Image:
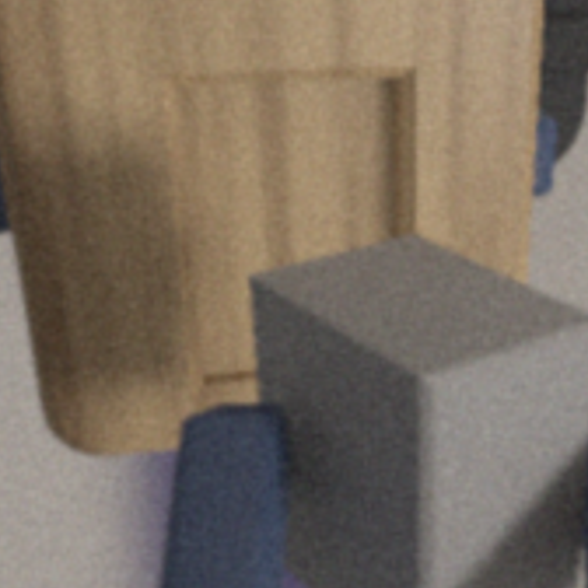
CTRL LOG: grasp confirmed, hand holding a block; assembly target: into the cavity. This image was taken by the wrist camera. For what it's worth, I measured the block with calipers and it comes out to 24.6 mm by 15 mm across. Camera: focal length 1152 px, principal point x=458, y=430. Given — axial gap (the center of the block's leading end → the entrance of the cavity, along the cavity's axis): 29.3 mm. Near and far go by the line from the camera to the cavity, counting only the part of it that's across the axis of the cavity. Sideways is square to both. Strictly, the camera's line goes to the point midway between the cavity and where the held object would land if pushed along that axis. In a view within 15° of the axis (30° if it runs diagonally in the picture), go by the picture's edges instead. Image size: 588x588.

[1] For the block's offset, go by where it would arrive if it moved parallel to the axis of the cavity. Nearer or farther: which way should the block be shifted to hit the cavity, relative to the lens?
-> Nearer
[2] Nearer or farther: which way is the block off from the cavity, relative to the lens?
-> Farther
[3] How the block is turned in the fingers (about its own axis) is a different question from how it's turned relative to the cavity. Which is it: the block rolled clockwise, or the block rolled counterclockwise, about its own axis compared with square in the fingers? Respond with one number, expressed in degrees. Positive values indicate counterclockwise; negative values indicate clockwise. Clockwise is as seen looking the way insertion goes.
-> -0.2
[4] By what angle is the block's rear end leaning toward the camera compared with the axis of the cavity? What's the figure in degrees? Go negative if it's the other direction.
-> -8.5
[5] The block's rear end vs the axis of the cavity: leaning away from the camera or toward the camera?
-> Away
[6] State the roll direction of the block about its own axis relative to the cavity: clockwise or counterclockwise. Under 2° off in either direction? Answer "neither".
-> neither
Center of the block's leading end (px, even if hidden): x=337, y=394
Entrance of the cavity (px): x=299, y=241
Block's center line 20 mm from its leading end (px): x=495, y=500
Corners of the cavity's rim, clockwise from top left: x=176, y=88, x=403, y=79, x=403, y=368, x=204, y=390
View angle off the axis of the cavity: 21.3°
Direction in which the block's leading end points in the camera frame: [-0.62, -0.39, 0.68]
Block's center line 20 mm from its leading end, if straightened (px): x=397, y=526
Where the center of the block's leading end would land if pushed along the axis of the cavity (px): x=279, y=268
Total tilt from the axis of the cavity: 21.6°
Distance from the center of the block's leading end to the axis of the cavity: 0.0036 m
